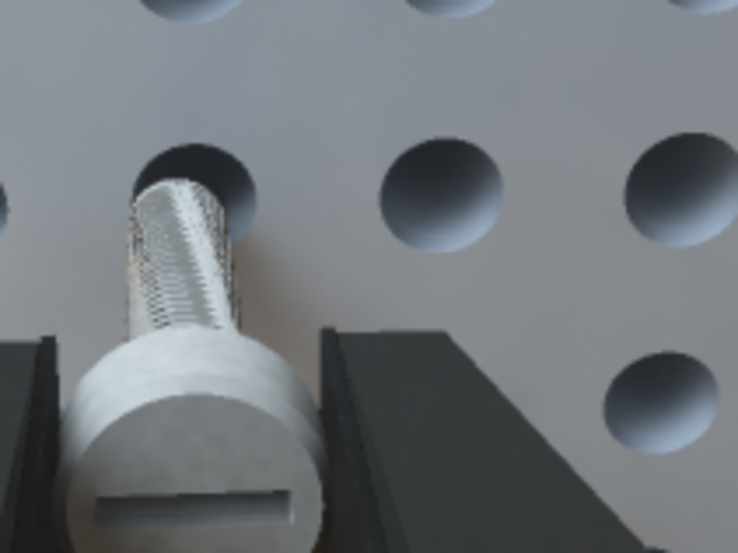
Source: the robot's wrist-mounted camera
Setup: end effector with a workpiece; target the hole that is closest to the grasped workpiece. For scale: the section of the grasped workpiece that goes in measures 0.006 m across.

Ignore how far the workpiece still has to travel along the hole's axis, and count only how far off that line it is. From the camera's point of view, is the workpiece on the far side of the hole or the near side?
The far side
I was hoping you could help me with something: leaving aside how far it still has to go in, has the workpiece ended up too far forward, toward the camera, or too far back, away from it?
back
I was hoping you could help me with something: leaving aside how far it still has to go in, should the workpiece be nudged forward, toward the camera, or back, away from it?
forward
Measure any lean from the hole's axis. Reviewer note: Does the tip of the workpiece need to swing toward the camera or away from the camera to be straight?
The tip needs to swing 5° toward the camera.
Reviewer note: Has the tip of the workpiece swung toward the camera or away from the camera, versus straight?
The tip has swung 5° away from the camera.
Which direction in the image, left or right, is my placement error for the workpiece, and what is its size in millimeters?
Left, 1 mm
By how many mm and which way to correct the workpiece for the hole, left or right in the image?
1 mm right
